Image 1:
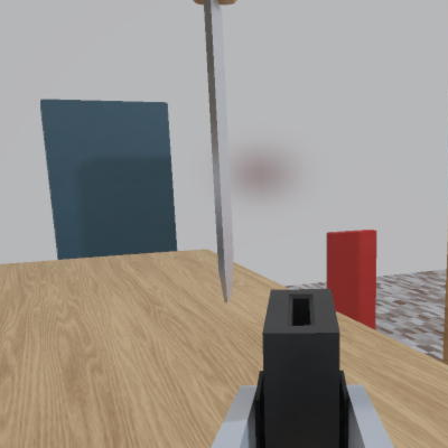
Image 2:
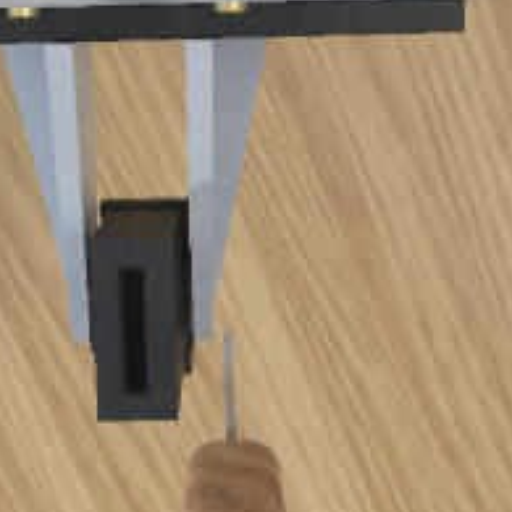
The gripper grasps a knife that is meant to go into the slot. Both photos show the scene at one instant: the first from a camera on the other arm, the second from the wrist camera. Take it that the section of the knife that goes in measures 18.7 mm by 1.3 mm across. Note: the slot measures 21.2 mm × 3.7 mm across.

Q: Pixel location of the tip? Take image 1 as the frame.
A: [228, 296]
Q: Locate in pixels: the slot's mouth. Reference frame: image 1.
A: [301, 308]
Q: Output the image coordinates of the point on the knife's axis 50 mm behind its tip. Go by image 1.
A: [215, 46]
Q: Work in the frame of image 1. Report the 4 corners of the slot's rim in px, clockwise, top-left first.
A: [292, 294], [309, 294], [311, 324], [291, 324]
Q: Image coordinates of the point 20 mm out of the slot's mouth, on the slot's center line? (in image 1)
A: [300, 209]
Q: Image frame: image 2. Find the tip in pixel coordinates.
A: [228, 377]
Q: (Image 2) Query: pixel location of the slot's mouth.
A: [134, 332]
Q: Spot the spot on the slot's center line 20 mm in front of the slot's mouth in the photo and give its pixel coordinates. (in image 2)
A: [126, 361]
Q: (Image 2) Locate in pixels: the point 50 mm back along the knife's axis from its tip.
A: [232, 468]
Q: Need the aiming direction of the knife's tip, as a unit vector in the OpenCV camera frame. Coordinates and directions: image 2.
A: [0.02, -0.26, 0.97]
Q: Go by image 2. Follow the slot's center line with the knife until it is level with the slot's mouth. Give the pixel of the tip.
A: [228, 376]
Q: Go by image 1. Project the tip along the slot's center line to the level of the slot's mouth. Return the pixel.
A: [228, 298]
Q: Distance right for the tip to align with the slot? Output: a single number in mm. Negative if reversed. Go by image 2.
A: -15.9
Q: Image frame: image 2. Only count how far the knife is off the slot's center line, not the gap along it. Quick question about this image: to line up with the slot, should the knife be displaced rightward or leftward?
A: It should be displaced leftward.
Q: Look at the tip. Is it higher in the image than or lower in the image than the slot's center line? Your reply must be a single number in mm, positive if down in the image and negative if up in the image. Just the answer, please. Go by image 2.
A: +7.7
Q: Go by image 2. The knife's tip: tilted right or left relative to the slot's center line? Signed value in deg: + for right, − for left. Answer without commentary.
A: 0
